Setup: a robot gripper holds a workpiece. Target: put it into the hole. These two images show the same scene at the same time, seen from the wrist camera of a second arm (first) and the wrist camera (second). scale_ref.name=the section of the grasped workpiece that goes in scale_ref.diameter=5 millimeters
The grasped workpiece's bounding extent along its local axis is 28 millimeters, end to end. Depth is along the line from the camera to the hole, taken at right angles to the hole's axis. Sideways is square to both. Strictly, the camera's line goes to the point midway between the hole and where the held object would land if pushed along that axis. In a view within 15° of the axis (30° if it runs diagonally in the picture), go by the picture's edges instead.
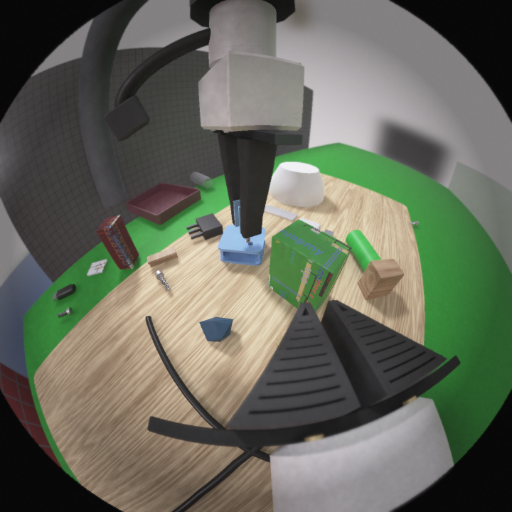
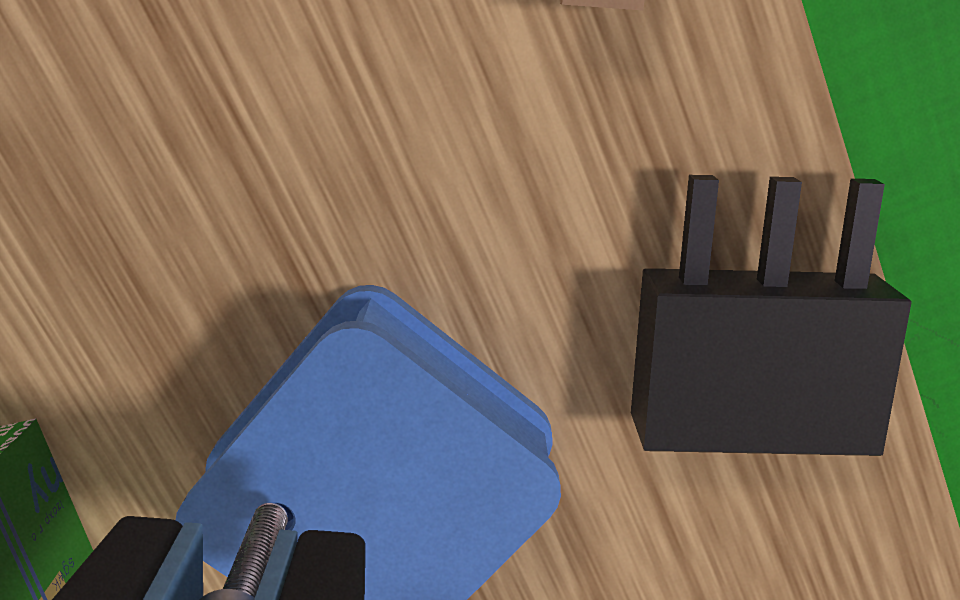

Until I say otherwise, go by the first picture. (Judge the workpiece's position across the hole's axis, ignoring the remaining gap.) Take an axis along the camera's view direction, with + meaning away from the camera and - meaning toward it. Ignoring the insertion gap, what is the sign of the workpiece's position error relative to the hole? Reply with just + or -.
-
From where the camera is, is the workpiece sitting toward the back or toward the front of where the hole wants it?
front
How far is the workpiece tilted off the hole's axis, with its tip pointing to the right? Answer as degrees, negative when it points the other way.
0
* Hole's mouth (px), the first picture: x=250, y=243
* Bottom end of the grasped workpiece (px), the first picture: x=248, y=241
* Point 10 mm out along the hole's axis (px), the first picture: x=250, y=235
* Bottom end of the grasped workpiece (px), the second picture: x=271, y=516
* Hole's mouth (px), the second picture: x=275, y=519
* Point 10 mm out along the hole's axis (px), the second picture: x=260, y=558
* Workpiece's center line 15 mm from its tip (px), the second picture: x=246, y=579
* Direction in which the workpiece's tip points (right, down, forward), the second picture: [0.00, -0.33, 0.94]
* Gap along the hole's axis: 3 mm
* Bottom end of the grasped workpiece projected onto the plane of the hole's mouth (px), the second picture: x=276, y=503
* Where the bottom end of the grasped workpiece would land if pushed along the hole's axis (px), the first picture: x=248, y=244
